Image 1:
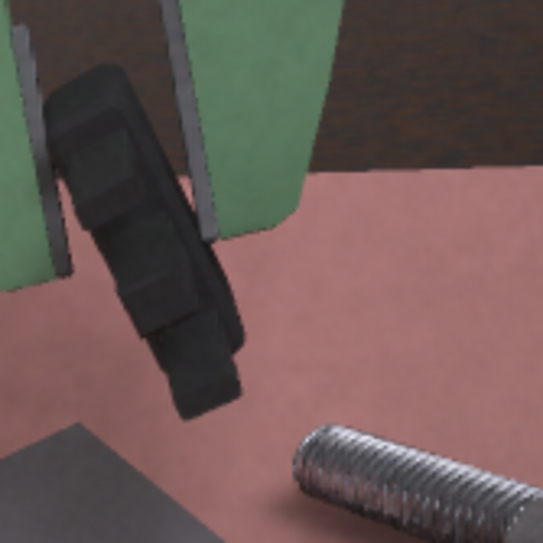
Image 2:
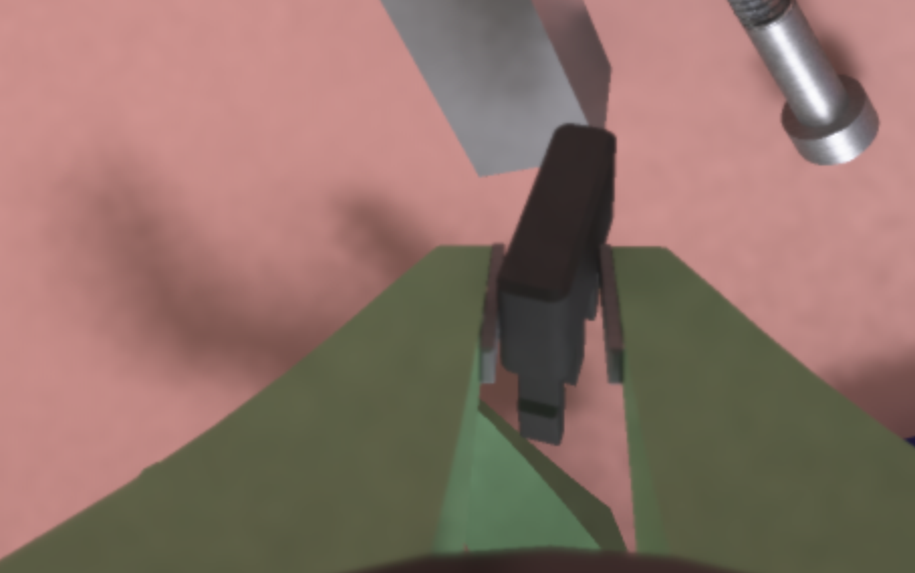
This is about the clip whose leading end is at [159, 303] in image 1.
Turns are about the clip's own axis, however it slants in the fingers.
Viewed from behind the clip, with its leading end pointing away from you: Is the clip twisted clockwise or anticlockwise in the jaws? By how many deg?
15 degrees clockwise

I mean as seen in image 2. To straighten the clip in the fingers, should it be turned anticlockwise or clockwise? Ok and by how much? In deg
15 degrees anticlockwise

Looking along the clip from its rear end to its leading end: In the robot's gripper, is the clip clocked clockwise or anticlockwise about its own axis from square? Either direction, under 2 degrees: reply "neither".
Clockwise

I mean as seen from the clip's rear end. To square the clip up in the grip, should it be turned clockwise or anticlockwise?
Anticlockwise
